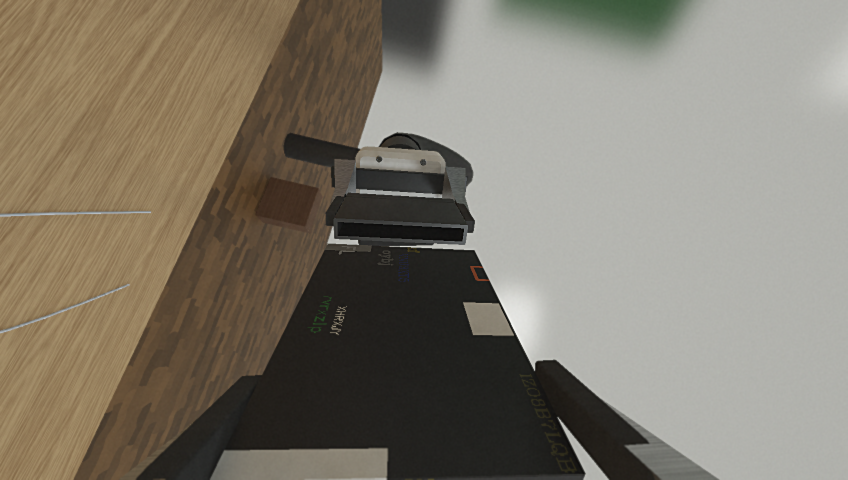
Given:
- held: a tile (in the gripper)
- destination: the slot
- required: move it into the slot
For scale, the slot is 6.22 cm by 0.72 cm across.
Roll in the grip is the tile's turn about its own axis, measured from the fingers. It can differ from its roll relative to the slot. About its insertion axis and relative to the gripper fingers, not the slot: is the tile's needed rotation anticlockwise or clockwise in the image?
anticlockwise
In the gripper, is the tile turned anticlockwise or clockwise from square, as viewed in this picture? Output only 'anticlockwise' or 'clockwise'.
clockwise
